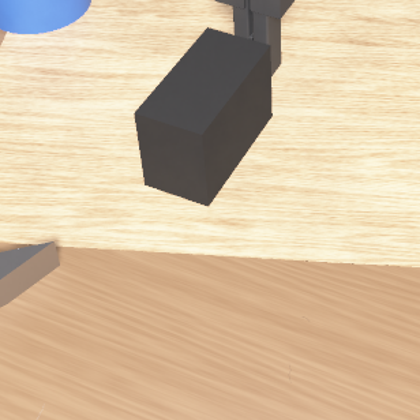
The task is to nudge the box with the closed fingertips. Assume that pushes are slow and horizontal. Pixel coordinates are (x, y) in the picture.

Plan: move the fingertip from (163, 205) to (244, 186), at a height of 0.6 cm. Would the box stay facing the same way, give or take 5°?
No
